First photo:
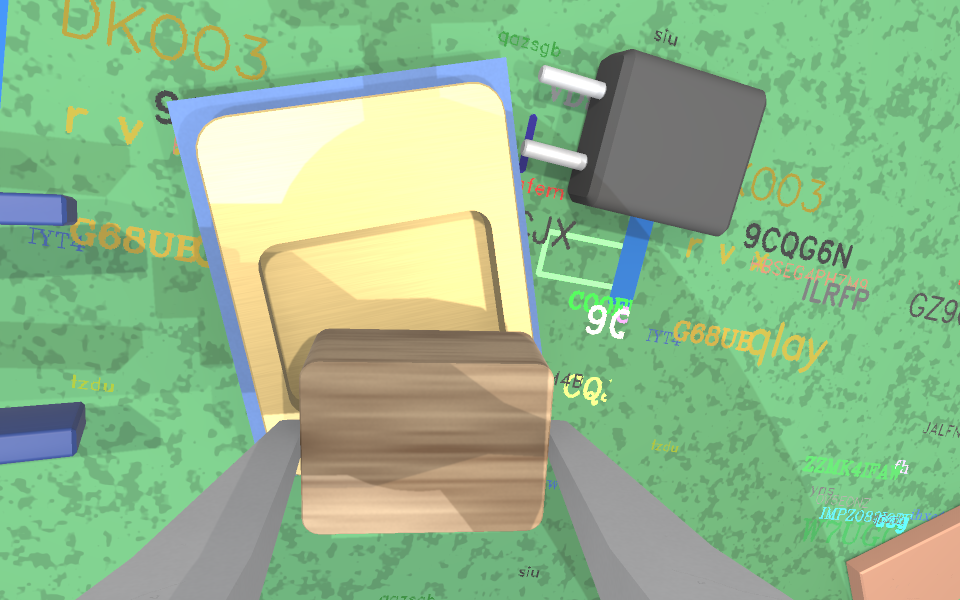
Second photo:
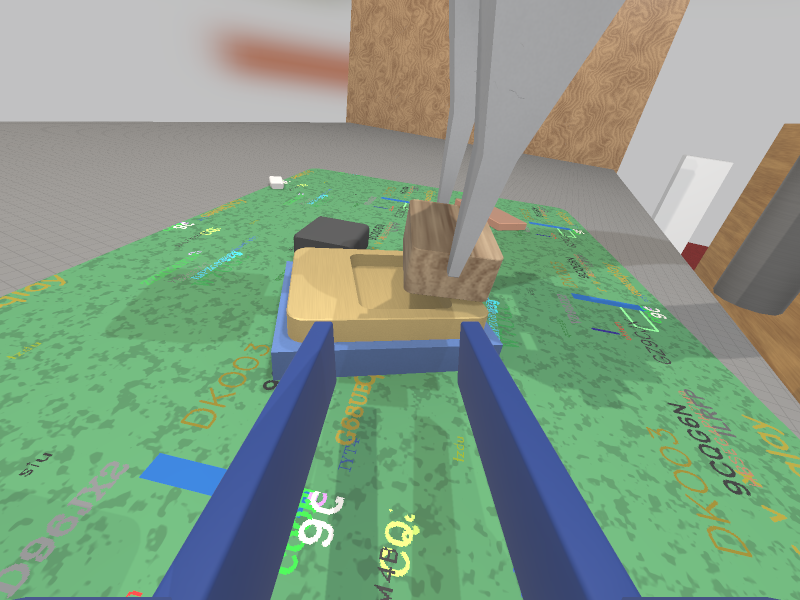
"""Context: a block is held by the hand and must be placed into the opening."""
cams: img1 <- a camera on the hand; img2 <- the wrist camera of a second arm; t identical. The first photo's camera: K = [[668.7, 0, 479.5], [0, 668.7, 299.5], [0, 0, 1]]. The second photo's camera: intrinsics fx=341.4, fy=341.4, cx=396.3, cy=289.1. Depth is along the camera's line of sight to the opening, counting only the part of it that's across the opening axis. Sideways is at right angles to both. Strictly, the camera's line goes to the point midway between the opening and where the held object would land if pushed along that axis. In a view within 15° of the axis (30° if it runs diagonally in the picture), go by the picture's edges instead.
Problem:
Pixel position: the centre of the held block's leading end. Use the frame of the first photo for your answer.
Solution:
x=424, y=406
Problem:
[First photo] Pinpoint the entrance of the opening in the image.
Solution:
x=391, y=313
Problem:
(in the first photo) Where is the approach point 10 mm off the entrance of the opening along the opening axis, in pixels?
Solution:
x=396, y=324
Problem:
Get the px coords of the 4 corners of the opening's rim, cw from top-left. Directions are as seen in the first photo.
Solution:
x=253, y=248, x=489, y=206, x=511, y=369, x=293, y=418
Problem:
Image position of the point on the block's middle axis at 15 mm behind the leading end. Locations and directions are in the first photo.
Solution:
x=426, y=434
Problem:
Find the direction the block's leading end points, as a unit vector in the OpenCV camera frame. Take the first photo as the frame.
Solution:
[-0.10, -0.26, 0.96]
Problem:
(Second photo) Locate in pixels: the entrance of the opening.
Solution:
x=396, y=278
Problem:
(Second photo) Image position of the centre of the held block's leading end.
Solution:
x=441, y=266
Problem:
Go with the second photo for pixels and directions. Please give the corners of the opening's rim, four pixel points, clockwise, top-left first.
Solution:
x=349, y=253, x=422, y=256, x=455, y=308, x=359, y=309
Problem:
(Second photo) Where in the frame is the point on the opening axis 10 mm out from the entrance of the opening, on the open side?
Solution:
x=399, y=259
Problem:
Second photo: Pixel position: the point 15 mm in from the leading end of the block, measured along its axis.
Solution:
x=447, y=240
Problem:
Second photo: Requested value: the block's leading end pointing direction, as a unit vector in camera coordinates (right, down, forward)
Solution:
[-0.15, 0.79, 0.60]
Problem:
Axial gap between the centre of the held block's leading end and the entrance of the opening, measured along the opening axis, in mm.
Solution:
5.5 mm
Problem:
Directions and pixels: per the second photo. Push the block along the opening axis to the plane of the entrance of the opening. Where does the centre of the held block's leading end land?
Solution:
x=439, y=275
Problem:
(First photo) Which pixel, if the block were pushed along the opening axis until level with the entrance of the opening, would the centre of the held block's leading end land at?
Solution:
x=421, y=398
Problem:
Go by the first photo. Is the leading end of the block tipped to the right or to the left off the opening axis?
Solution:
Right
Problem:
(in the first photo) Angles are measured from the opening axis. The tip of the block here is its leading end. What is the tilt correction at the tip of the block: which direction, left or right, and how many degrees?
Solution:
Left, 8°
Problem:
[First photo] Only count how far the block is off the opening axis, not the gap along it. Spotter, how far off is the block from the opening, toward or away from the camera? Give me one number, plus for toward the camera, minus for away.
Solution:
-23.5 mm
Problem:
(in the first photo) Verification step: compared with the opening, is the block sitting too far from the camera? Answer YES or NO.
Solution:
YES
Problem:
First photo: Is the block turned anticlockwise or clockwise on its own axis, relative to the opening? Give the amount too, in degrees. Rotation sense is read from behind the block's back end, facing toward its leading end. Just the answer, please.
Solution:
11° clockwise
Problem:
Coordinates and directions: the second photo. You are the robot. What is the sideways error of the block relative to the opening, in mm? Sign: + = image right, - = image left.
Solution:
+20.9 mm
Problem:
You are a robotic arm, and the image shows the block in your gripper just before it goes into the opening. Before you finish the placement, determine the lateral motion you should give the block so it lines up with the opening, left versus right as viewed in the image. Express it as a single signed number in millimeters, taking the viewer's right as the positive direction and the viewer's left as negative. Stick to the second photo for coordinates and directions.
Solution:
-20.9 mm
